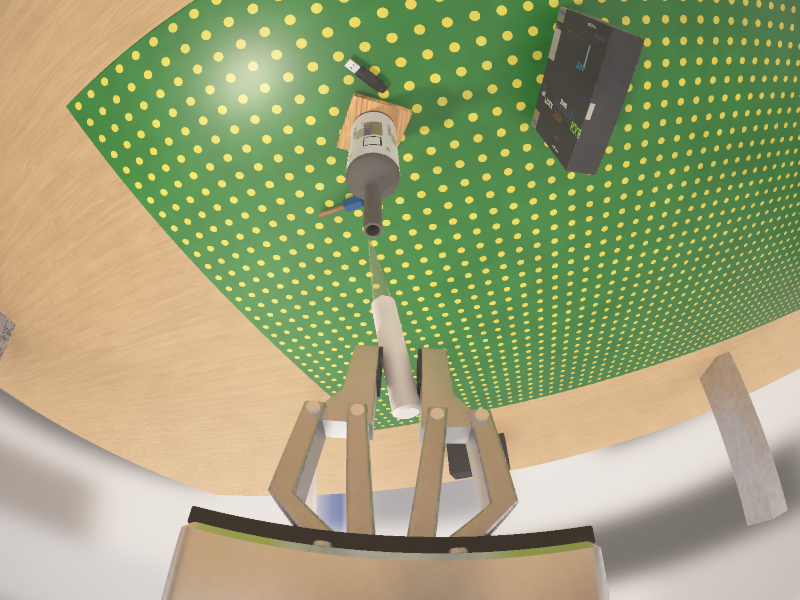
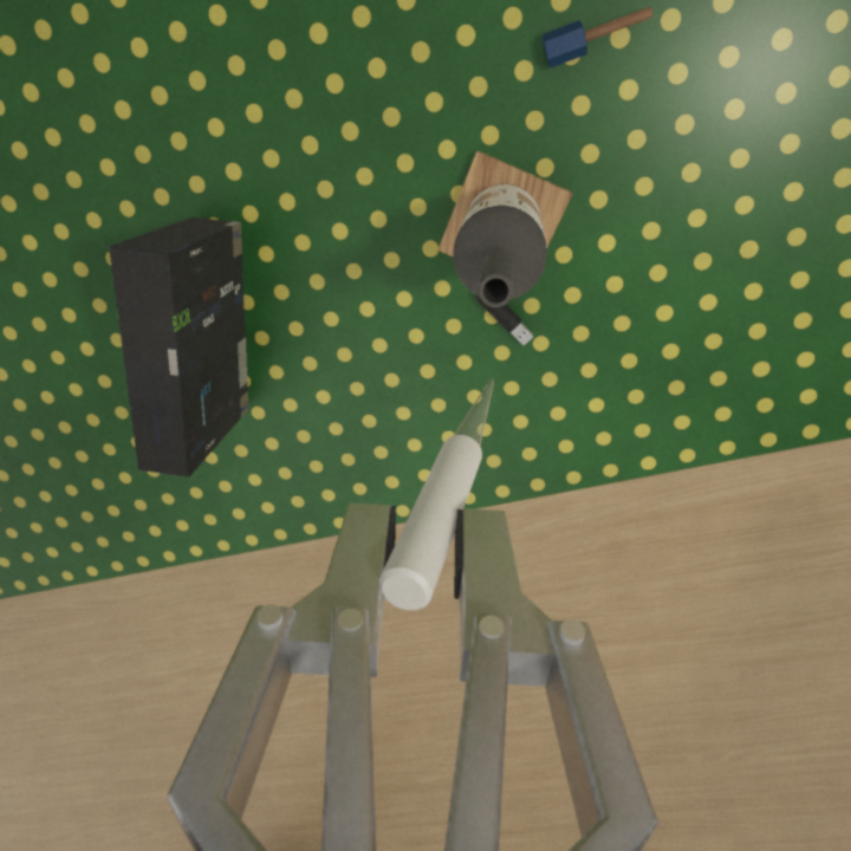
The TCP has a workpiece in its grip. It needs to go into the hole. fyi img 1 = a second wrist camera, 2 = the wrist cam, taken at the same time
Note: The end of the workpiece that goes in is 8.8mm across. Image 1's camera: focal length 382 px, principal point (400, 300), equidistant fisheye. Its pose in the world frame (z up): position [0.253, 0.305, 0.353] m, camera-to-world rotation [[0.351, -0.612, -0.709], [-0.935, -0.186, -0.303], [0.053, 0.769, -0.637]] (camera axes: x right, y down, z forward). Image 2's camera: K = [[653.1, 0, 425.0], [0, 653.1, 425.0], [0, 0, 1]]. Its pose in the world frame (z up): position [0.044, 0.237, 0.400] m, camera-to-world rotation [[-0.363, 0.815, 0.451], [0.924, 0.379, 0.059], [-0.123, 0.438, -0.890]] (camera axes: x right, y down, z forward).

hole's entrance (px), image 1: (373, 230)
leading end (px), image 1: (369, 240)
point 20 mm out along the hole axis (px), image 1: (373, 251)
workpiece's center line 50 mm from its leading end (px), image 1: (384, 309)
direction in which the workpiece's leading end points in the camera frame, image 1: [-0.19, -0.72, 0.66]
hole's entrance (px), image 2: (495, 291)
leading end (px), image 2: (491, 381)
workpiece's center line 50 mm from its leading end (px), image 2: (459, 458)
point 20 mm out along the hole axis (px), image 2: (494, 306)
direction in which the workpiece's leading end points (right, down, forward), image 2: [0.26, -0.47, 0.85]
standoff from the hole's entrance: 34.3 mm
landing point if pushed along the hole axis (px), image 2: (494, 347)
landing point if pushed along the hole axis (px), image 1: (369, 203)
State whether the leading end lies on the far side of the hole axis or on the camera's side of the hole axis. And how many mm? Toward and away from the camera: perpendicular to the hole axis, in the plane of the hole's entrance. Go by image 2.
far side, 21.4 mm
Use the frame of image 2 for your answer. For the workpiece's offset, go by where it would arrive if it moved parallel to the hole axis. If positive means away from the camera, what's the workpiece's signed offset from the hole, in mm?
+21.4 mm
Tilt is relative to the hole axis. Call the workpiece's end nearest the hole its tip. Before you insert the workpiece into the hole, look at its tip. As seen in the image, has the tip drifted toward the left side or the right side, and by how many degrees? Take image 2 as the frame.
The right side, 8 degrees
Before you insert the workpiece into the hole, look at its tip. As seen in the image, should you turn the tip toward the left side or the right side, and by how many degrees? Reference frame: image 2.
The left side, 8 degrees
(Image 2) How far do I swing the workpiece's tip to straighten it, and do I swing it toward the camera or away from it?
3°, away from the camera
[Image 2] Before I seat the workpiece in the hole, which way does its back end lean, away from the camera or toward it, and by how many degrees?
Away from the camera, by 3 degrees.
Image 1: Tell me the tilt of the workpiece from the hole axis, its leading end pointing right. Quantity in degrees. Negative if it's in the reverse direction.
-8
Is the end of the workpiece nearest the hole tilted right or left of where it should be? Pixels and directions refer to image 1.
left
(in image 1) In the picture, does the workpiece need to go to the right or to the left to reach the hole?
It needs to go to the right.
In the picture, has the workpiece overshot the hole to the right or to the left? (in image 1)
It has overshot to the left.
